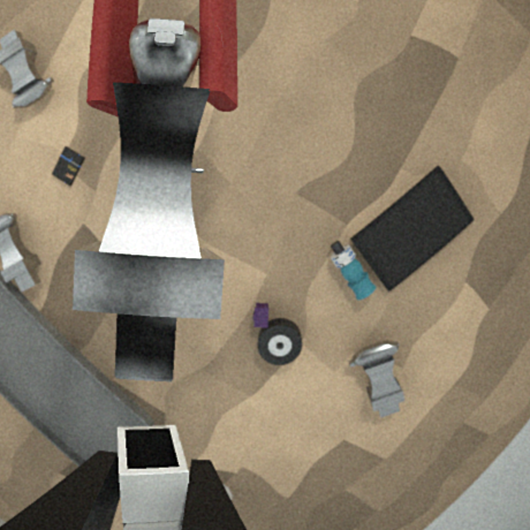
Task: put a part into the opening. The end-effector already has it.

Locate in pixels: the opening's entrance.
[150, 447]
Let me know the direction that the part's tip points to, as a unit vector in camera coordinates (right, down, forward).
[-0.06, 1.00, -0.06]
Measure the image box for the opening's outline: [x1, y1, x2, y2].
[124, 427, 179, 469]
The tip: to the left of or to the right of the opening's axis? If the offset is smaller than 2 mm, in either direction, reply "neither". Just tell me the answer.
neither
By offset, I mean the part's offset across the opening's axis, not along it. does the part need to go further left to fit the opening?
no
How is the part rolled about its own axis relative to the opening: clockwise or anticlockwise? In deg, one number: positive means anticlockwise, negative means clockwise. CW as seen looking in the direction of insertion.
-5
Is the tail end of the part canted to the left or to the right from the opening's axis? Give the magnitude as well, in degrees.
3° right
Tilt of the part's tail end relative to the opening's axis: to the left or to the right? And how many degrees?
3° right
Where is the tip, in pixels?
[145, 366]
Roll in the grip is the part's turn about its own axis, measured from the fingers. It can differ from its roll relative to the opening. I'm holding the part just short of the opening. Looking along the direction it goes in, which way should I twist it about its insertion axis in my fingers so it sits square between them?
Clockwise
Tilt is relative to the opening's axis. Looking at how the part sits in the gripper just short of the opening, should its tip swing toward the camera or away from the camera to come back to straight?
Its tip should swing 3° away from the camera.
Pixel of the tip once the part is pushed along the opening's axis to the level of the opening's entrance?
[147, 457]
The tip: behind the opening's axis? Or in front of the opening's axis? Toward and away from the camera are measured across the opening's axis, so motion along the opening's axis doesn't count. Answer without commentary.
in front
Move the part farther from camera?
Yes
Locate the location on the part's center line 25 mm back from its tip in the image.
[150, 253]
